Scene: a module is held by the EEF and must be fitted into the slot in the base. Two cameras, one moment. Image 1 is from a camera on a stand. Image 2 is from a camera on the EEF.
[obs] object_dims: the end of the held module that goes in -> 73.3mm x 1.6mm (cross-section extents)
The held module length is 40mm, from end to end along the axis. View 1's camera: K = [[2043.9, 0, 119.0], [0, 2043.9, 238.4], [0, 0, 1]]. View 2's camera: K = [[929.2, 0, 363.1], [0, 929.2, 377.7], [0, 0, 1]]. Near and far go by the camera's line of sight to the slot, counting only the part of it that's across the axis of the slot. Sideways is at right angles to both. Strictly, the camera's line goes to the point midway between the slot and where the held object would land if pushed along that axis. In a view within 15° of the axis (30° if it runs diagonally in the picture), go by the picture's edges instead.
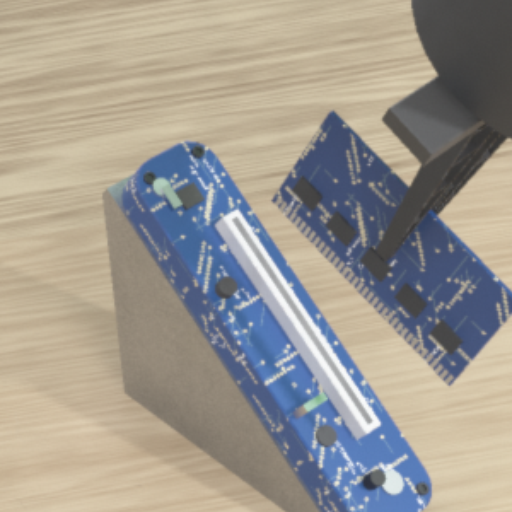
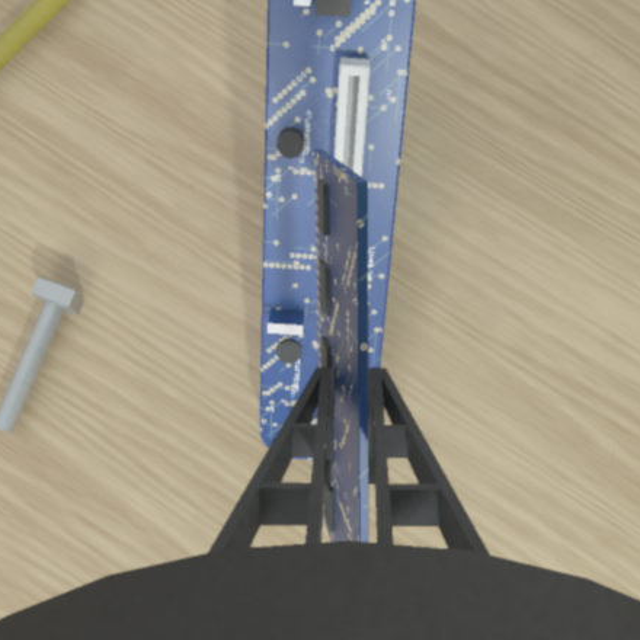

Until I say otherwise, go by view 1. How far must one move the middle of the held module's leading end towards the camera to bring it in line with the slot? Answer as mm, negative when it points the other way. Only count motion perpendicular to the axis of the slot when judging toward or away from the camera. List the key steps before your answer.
View 1: leading end at [360, 291], slot at [301, 319]
View 2: leading end at [322, 344], slot at [343, 242]
Let g be the gap along the axis, d the offset away from view 1's camera, and s the offset downward in view 1
s ≈ 3.8 mm
In view 1 it looks 17.8 mm out along the axis: 0.52 g + 0.85 d - 0.01 s = 17.8
In view 2 it looks -3.4 mm across the axis (right is positive): 1.0 d + 0.06 s = -3.4
Solving: g = 40.2 mm, d = -3.6 mm
Answer: -3.6

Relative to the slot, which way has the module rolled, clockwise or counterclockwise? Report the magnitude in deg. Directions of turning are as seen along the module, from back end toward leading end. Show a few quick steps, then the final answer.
Across its leading end, its midline runs from [276, 203] to [446, 381]
Matched to the slot, that would run from [280, 201] to [442, 384]
So it's rolled about 3° counterclockwise
Answer: 3° counterclockwise

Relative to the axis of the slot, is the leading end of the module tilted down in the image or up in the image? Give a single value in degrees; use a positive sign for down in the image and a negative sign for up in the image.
+11

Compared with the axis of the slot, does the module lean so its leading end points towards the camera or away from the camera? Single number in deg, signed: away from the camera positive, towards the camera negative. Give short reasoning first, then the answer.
Leading end at [360, 291]
10 mm back along its center line: [375, 270]
If it were straight, that would be at [375, 279]
The difference has a component of 5.8 px away from the camera
At about 3.0 px/mm, that's 5.8 / 3.0 = 1.9 mm
Its back end leans asin(1.9 / 10) = 11° that way, so its leading end points towards the camera
Answer: -11
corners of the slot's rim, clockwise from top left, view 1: [232, 221], [238, 218], [372, 419], [366, 423]
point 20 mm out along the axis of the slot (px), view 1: [330, 297]
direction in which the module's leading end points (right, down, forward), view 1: [-0.34, 0.59, 0.73]
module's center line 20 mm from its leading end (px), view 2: [340, 379]
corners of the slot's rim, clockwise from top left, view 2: [348, 78], [359, 79], [338, 378], [328, 378]
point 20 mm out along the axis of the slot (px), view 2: [341, 280]
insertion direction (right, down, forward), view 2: [-0.01, -0.52, 0.85]
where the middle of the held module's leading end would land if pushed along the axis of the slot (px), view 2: [327, 258]
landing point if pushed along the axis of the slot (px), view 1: [301, 336]

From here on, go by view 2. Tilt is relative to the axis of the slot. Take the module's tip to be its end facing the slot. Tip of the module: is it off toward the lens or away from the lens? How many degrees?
Away from the lens, 12°
